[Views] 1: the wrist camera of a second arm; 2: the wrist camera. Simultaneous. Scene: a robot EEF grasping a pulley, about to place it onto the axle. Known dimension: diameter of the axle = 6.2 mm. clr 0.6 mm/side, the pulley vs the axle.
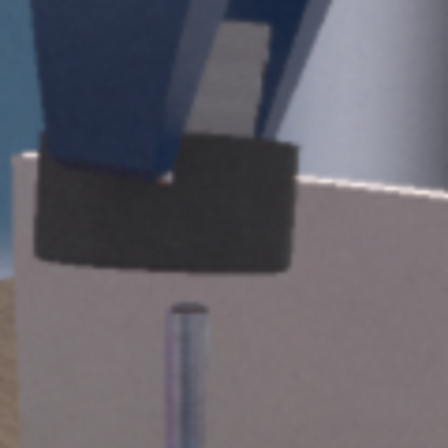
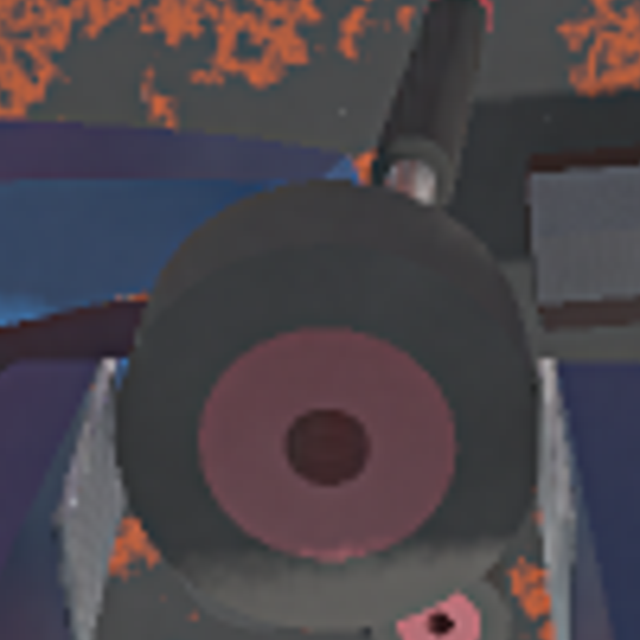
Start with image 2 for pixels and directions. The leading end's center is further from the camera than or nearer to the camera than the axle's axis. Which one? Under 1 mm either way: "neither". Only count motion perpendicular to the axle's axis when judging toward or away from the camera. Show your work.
Image 2: leading end at (333, 362), axle at (357, 372)
Image 1: leading end at (161, 263), axle at (188, 305)
Let g be the gap along the axis, d the offset away from image 2's camera, and s the offset to the right in image 2
s ≈ -2.5 mm
In image 2 it looks -0.2 mm out along the axis: 0.41 g + 0.91 d + 0.02 s = -0.2
In image 1 it looks 6.0 mm out along the axis: 0.98 g - 0.1 d + 0.16 s = 6.0
Solving: g = 6.2 mm, d = -3.0 mm
Final answer: nearer

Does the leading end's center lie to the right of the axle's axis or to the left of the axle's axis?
left

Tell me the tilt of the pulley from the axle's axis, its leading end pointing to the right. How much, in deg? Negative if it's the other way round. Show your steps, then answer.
Leading end at (333, 362)
10 mm back along its center line: (330, 408)
If it were straight, that would be at (319, 407)
The difference has a component of 10.3 px to the right
At about 11.28 px/mm, that's 10.3 / 11.28 = 0.9 mm
Its tail end leans asin(0.9 / 10) = 5° that way, so its leading end points to the left
Final answer: -5
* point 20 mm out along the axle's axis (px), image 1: (191, 166)
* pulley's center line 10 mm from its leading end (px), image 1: (166, 192)
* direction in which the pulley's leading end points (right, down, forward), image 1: [-0.07, 0.98, 0.20]
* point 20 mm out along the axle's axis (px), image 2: (333, 463)
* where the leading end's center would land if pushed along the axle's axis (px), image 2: (341, 337)
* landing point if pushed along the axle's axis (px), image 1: (161, 306)
